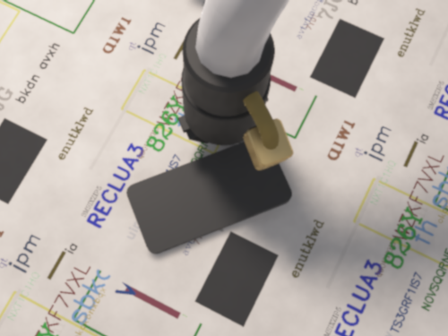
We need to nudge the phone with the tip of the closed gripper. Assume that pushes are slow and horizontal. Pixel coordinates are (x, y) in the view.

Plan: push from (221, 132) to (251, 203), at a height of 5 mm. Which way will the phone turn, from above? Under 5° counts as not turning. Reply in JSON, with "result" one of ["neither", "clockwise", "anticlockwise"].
{"result": "clockwise"}
